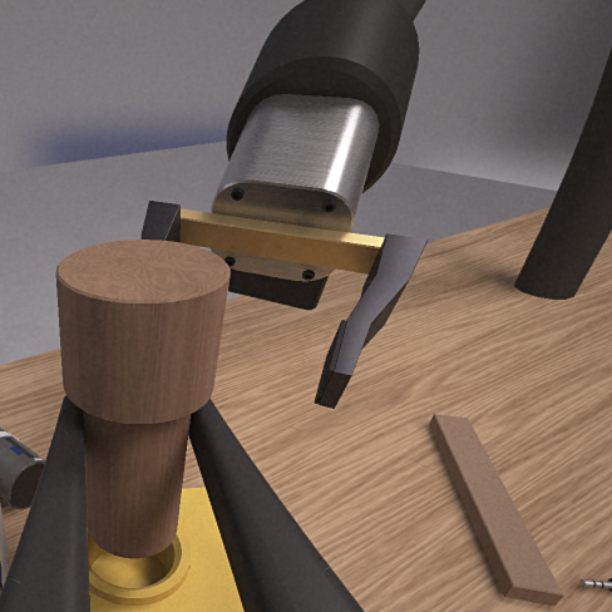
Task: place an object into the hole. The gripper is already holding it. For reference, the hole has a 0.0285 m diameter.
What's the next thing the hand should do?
It's lined up and straight, so push it straight in.
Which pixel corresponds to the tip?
(131, 522)
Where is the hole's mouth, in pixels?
(130, 546)
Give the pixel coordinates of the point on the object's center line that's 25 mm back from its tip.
(134, 461)
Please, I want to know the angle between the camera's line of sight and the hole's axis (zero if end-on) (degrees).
39.8
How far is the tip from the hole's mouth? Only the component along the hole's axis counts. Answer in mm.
11.3 mm
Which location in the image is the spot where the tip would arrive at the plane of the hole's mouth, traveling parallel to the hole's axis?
(130, 546)
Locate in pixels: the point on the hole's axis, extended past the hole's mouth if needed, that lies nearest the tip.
(131, 522)
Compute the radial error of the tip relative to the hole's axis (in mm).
0.2
